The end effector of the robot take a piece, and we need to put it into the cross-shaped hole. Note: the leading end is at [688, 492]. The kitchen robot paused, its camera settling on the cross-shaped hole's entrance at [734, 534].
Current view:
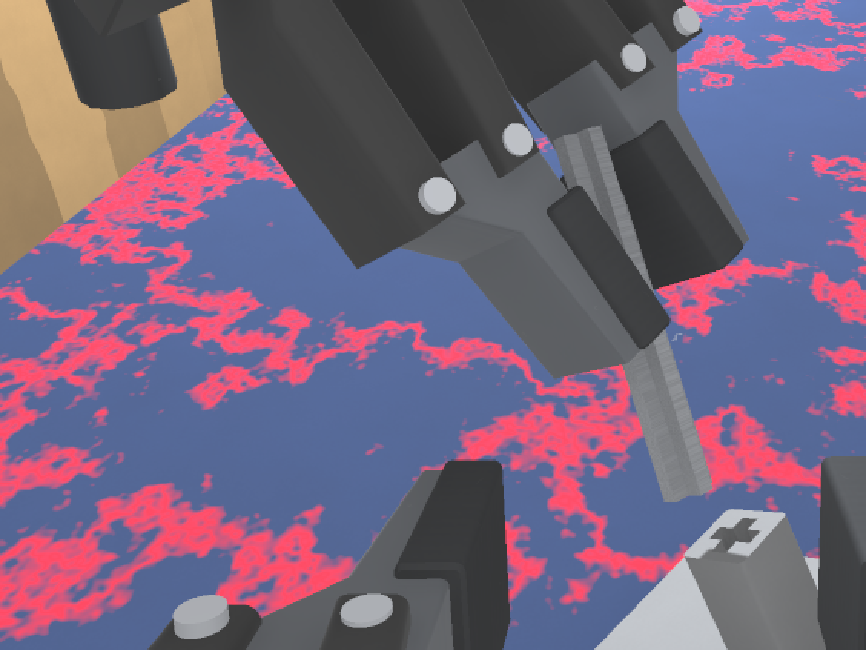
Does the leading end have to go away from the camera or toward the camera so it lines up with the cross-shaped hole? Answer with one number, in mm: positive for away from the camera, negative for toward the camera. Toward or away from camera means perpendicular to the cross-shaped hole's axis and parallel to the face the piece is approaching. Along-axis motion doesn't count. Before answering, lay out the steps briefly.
Leading end at [688, 492], cross-shaped hole at [734, 534]
Gap along the axis ≈ 10.7 mm
Pushed straight in, it lands at [714, 548]
Its miss has a component of 4.4 px toward the camera
Scale that way ≈ 3.01 px/mm
Offset = 4.4 / 3.01 = 1.5 mm
Answer: 1.5
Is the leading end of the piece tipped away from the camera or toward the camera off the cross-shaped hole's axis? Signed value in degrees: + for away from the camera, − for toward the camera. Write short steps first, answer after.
If it were straight, the piece would be seen about 65° from end-on
It's seen about 76° from end-on
Its rear end leans 76 - 65 = 11° away from the camera, so its leading end points toward the camera
Answer: -11
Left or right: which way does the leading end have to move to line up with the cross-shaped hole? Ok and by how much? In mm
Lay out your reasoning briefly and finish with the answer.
Leading end at [688, 492], cross-shaped hole at [734, 534]
Gap along the axis ≈ 10.7 mm
Pushed straight in, it lands at [714, 548]
Its miss has a component of 24.0 px left
Scale that way ≈ 6.15 px/mm
Offset = 24.0 / 6.15 = 3.9 mm
Answer: Right, 3.9 mm
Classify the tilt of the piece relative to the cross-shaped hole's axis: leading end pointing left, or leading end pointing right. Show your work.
Leading end at [688, 492]
50 mm back along its center line: [596, 193]
If it were straight, that would be at [560, 208]
The difference has a component of 39.2 px right
At about 6.43 px/mm, that's 39.2 / 6.43 = 6.1 mm
Its rear end leans asin(6.1 / 50) = 7° that way, so its leading end points left
Answer: Left
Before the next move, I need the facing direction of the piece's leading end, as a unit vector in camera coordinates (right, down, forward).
[0.30, 0.96, -0.01]
